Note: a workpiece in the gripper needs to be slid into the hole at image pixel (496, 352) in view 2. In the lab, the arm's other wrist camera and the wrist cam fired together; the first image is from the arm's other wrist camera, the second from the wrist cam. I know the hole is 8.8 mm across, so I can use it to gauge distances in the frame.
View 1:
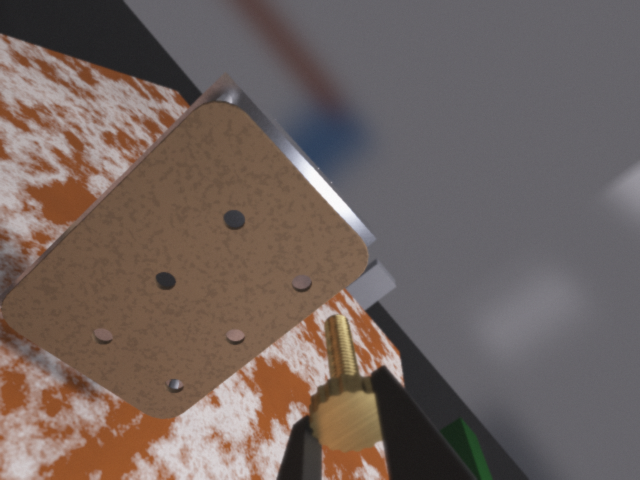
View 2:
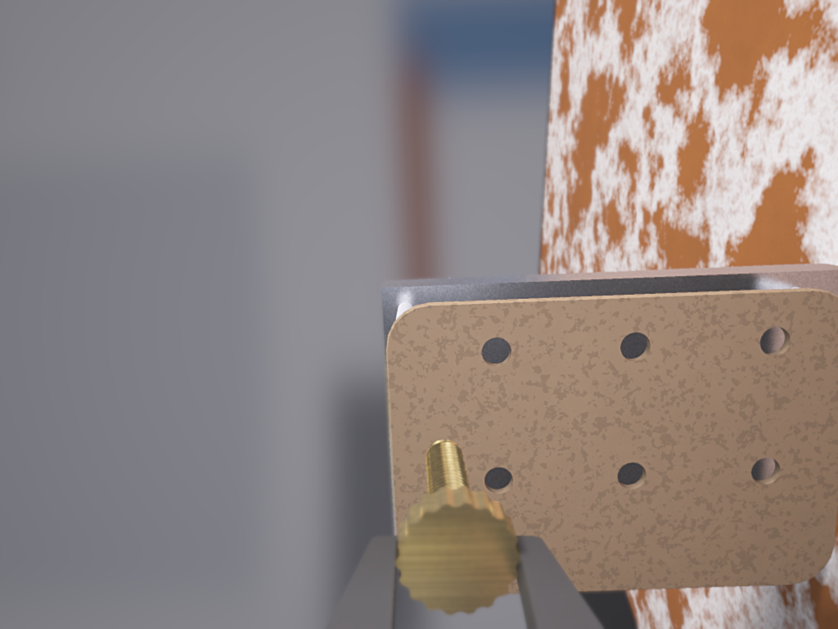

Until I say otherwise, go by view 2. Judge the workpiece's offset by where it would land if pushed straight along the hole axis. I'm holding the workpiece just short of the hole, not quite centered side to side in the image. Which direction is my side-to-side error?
Leftward.
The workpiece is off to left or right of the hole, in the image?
Left
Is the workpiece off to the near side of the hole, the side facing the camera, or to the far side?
far
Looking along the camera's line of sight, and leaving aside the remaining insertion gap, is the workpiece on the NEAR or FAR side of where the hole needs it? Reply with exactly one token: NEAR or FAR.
FAR
